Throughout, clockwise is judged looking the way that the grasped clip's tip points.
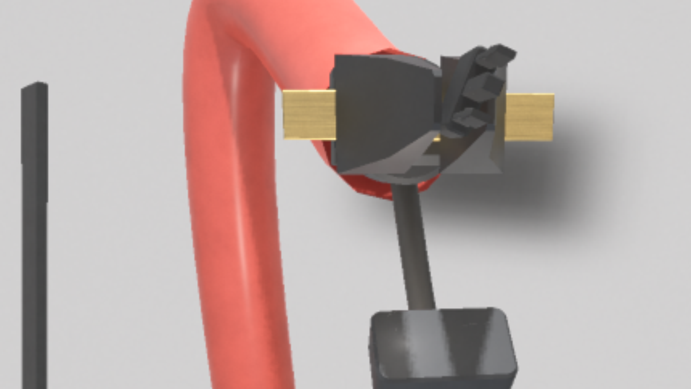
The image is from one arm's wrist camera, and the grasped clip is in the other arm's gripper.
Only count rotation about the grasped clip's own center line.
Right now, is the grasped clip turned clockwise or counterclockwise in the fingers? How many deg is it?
Counterclockwise, 22°

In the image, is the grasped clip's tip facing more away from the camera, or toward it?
Toward
